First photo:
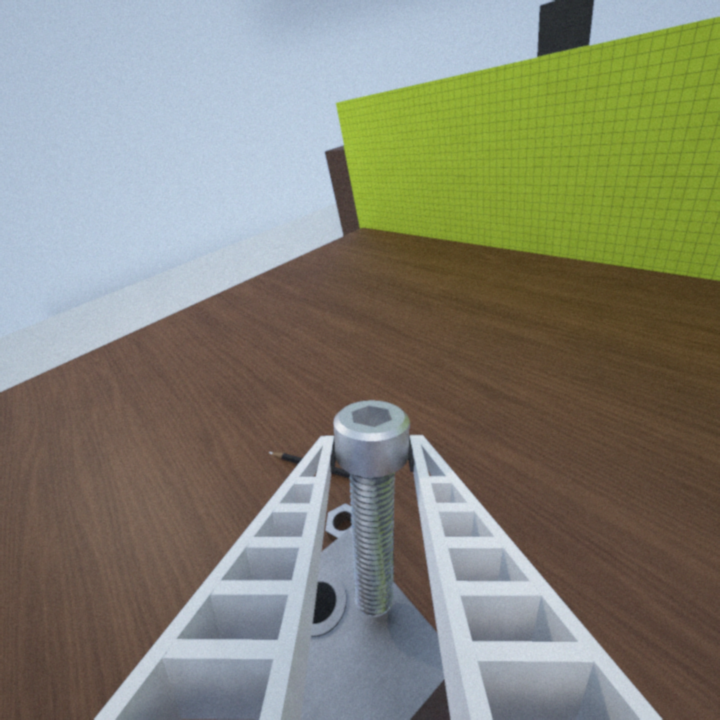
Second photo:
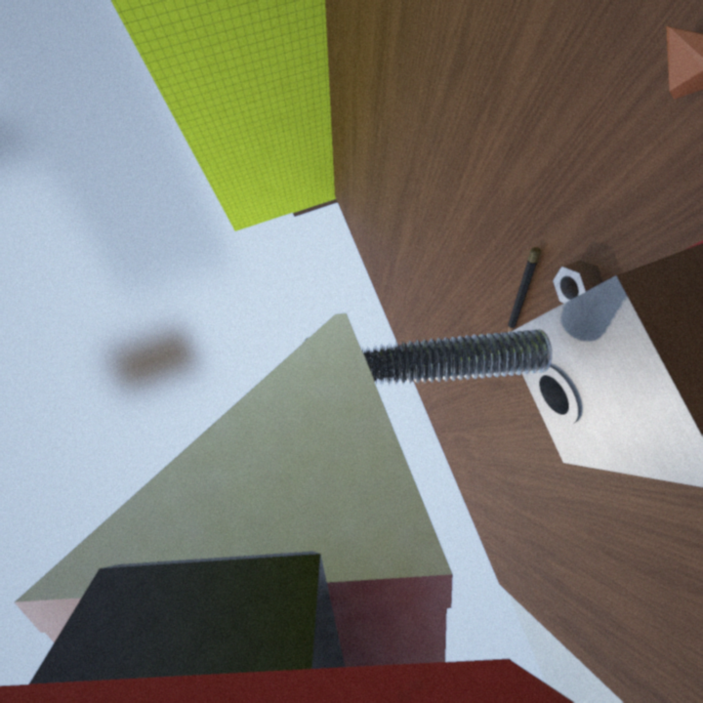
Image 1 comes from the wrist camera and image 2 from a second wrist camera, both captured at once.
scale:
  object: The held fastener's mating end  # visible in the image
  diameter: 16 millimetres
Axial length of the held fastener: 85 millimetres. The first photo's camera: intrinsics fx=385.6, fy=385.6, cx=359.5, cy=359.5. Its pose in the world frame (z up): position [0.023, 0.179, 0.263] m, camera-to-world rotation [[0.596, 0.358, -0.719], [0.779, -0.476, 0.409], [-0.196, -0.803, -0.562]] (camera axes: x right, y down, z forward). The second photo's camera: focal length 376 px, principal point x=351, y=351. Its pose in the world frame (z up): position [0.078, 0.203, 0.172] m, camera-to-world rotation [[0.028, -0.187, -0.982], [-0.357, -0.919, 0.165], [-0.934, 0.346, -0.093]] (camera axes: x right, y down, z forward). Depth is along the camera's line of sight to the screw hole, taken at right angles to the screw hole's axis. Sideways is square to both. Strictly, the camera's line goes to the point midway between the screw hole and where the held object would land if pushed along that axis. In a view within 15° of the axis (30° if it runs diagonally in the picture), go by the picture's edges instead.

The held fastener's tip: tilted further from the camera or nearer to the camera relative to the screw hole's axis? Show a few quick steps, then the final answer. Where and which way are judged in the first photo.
Tip at x=373, y=599
50 mm back along its center line: x=372, y=500
If it were straight, that would be at x=347, y=531
The difference has a component of 16.4 px further from the camera
At about 2.53 px/mm, that's 16.4 / 2.53 = 6.5 mm
Its tail end leans asin(6.5 / 50) = 7° that way, so its tip points nearer to the camera
Answer: Nearer
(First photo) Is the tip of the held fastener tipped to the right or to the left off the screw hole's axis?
Left
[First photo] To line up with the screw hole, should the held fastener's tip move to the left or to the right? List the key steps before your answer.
Tip at x=373, y=599, screw hole at x=317, y=601
Gap along the axis ≈ 7.5 mm
Pushed straight in, it lands at x=376, y=607
Its miss has a component of 51.7 px to the right
Scale that way ≈ 2.49 px/mm
Offset = 51.7 / 2.49 = 20.8 mm
Answer: Left
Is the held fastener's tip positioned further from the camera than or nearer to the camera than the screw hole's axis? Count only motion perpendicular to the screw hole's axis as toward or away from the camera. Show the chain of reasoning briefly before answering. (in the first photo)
The first photo: tip at x=373, y=599, screw hole at x=317, y=601
The second photo: tip at x=542, y=350, screw hole at x=553, y=394
Let g be the gap along the axis, d the offset away from the first photo's camera, and s the offset to the right in the first photo
s ≈ 20.8 mm
In the first photo it looks -12.6 mm out along the axis: 0.47 g + 0.88 d - 0.1 s = -12.6
In the second photo it looks -3.8 mm out along the axis: 0.87 g + 0.47 d - 0.14 s = -3.8
Solving: g = 7.6 mm, d = -16.0 mm
Answer: Nearer
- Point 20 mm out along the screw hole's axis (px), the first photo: x=304, y=579
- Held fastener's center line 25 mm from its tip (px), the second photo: x=470, y=356
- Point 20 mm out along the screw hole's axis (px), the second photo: x=508, y=413
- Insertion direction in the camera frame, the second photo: [0.93, -0.35, 0.09]
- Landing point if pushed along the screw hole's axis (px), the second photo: x=560, y=343
